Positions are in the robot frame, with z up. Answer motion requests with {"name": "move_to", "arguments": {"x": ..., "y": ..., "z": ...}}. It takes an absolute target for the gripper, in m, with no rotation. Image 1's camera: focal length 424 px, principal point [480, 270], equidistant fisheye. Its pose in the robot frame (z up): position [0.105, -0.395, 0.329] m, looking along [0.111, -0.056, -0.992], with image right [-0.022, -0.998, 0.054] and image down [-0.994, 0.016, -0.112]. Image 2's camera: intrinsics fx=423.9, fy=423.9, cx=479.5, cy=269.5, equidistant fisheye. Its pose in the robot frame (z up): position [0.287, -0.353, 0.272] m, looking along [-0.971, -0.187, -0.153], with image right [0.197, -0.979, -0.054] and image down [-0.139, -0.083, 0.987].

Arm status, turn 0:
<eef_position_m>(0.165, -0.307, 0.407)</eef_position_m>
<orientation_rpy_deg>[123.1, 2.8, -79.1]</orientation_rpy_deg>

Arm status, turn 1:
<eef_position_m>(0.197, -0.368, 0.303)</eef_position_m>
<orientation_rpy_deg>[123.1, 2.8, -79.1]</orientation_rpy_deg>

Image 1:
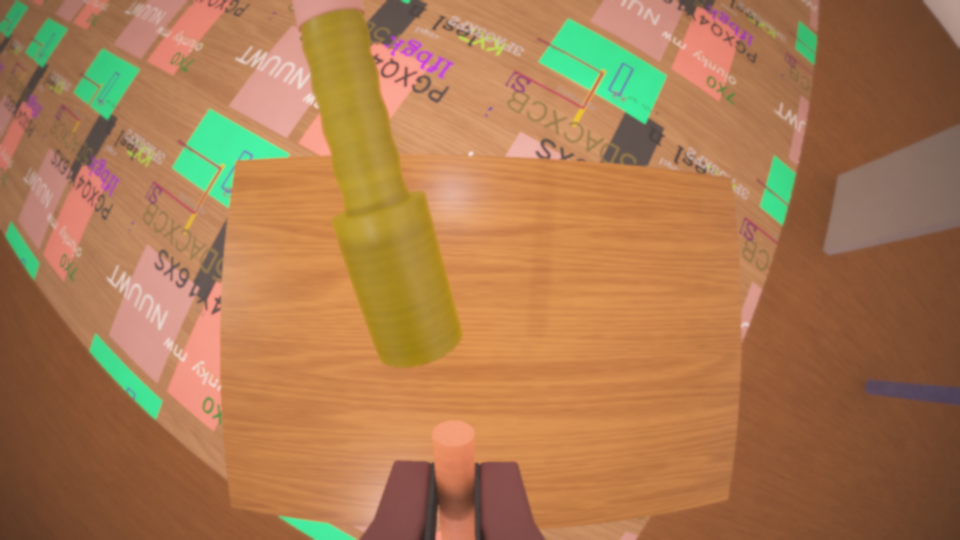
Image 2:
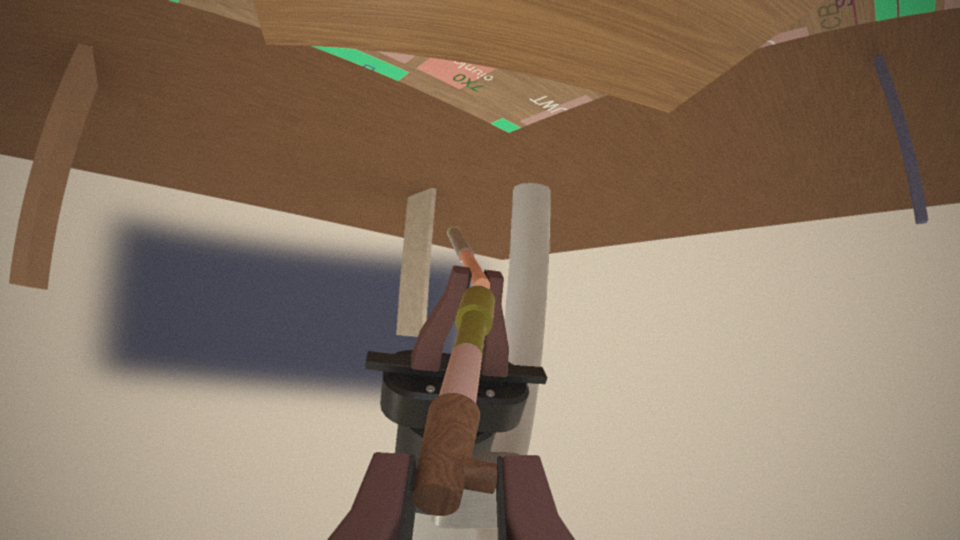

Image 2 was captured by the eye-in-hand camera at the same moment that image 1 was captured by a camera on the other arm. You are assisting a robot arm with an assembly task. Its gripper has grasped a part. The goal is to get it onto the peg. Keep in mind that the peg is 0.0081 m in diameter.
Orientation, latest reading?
[123.1, 2.8, -79.1]
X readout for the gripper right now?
0.197 m
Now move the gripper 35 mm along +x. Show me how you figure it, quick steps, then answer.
Now at (0.197, -0.368, 0.303)
Move by (0.035, 0.000, 0.000)
x: 0.197 + 0.035 = 0.232
y: -0.368 + 0.000 = -0.368
z: 0.303 + 0.000 = 0.303
Answer: {"name": "move_to", "arguments": {"x": 0.232, "y": -0.368, "z": 0.303}}
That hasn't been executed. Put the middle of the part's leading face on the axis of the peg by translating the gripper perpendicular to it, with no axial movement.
{"name": "move_to", "arguments": {"x": 0.197, "y": -0.373, "z": 0.302}}
